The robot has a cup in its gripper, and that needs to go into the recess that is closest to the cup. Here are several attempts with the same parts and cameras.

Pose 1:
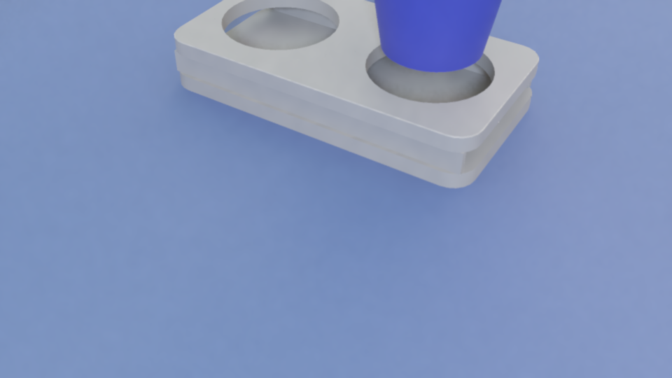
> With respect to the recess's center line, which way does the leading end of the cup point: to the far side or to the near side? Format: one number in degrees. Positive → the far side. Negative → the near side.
0
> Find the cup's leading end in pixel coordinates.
(431, 45)

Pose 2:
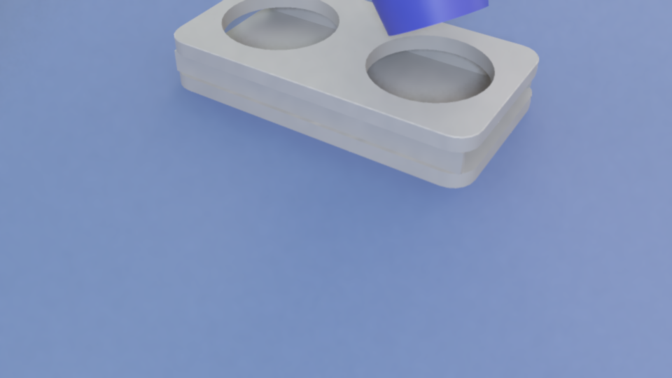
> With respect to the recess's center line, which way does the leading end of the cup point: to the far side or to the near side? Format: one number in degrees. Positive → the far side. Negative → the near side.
-24
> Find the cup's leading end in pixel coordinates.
(438, 20)

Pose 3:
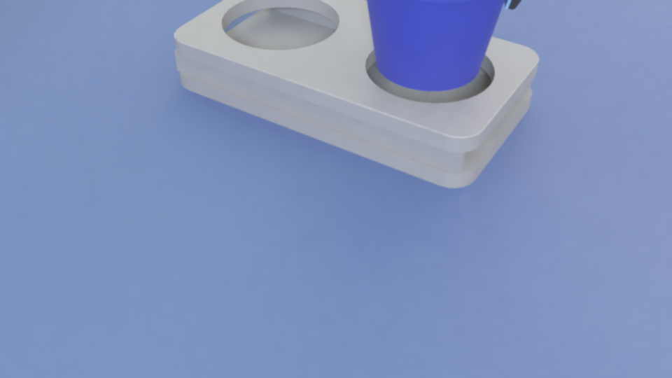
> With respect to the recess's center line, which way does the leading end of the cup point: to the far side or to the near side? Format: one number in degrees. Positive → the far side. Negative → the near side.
0
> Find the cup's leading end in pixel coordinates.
(427, 62)

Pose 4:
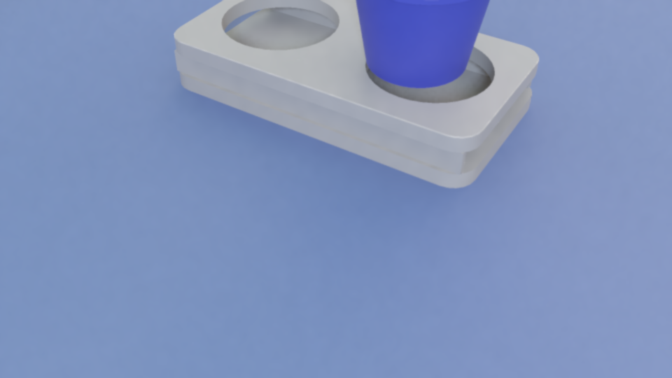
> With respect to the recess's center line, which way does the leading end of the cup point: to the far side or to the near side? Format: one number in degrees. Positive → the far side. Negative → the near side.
3
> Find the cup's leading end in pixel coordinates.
(416, 58)

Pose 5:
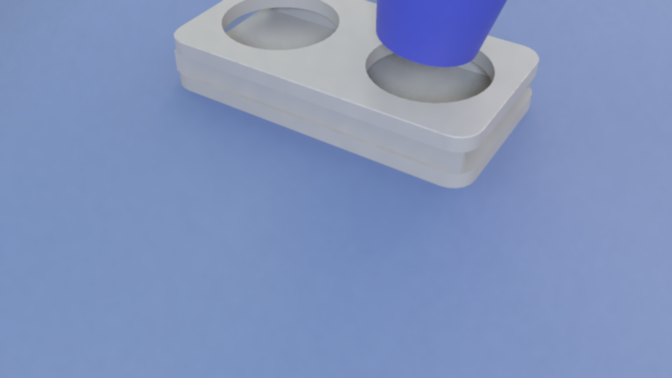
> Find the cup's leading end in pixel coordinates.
(426, 38)

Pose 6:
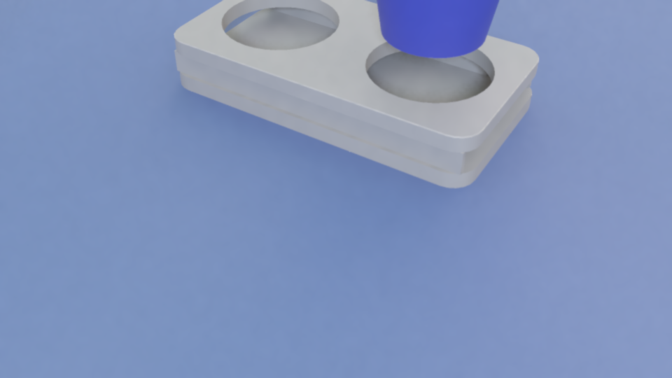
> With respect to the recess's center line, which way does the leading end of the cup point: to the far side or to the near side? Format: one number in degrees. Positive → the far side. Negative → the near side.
0
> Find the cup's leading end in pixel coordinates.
(433, 31)

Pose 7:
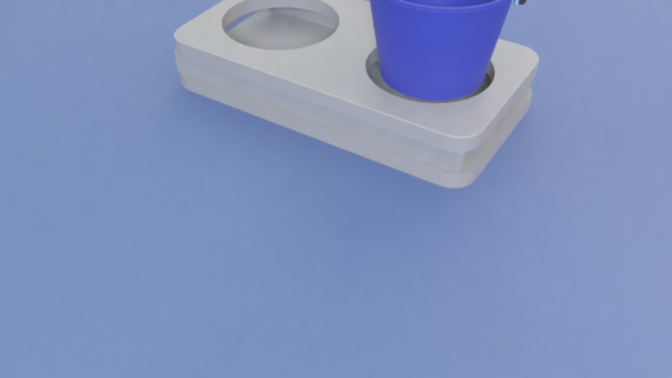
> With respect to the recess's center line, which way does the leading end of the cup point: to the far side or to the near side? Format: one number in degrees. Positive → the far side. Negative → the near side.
0
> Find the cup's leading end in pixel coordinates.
(431, 71)

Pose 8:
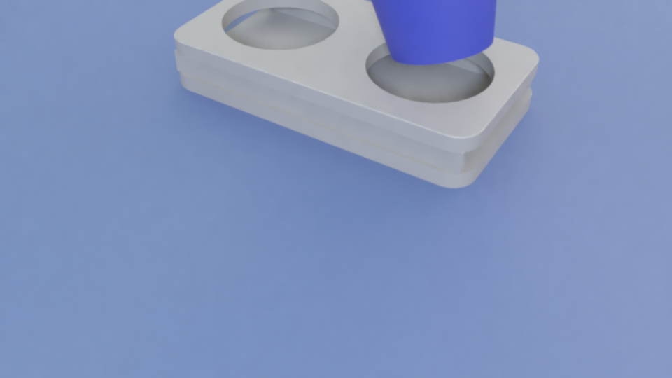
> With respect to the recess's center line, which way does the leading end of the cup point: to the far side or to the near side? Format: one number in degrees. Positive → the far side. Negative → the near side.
-12
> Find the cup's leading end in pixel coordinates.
(441, 47)
